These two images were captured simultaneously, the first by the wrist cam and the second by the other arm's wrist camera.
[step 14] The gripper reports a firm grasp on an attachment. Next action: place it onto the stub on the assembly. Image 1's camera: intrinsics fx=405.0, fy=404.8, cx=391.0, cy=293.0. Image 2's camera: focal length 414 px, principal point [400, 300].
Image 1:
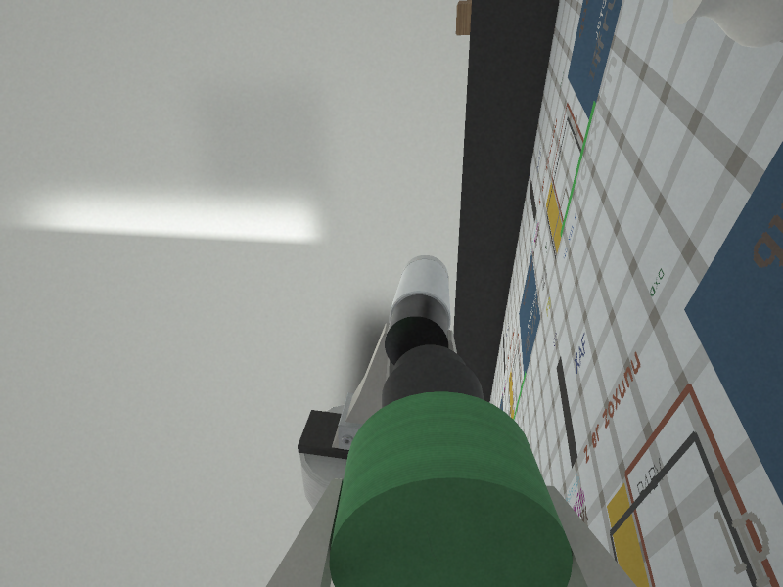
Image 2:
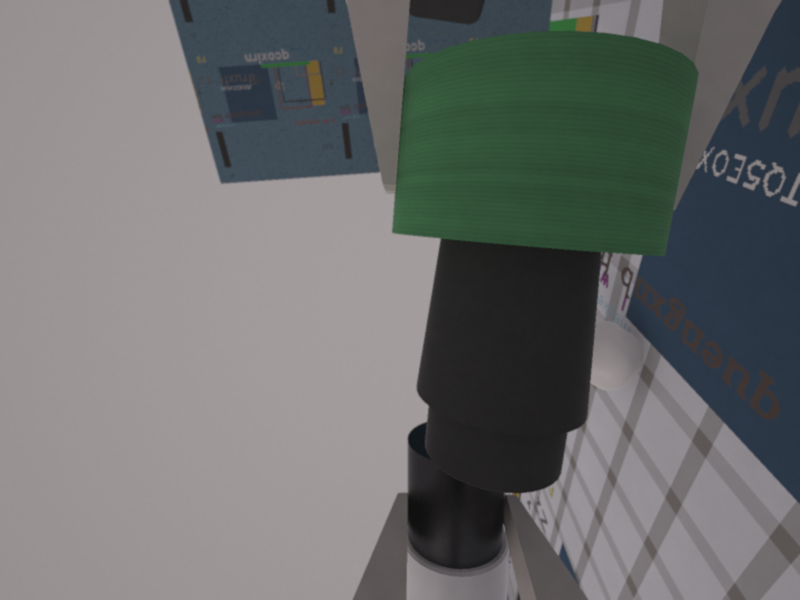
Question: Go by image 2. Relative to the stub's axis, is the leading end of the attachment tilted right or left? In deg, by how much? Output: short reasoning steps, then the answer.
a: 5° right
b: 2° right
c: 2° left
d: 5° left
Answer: Leading end at [490, 452]
50 mm back along its center line: [521, 215]
If it were straight, that would be at [498, 214]
The difference has a component of 22.6 px right
At about 5.26 px/mm, that's 22.6 / 5.26 = 4.3 mm
Its tail end leans asin(4.3 / 50) = 5° that way, so its leading end points left
Answer: d
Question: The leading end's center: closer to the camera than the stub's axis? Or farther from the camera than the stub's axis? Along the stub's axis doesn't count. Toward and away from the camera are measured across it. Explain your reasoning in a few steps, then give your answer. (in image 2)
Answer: Image 2: leading end at [490, 452], stub at [456, 439]
Image 1: leading end at [429, 378], stub at [416, 346]
Let g be the gap along the axis, d the offset away from image 2's camera, and s the offset to the right in image 2
s ≈ 7.9 mm
In image 2 it looks -2.2 mm out along the axis: 0.9 g + 0.44 d - 0.02 s = -2.2
In image 1 it looks 11.2 mm out along the axis: 0.44 g - 0.89 d + 0.11 s = 11.2
Solving: g = 2.7 mm, d = -10.3 mm
Answer: Closer
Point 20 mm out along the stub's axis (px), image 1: [412, 373]
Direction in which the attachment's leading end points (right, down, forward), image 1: [0.03, -0.35, 0.93]
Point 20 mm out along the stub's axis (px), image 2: [457, 359]
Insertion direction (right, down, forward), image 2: [0.00, 0.99, 0.14]
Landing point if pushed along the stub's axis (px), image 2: [490, 464]
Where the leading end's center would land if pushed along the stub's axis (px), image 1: [430, 374]
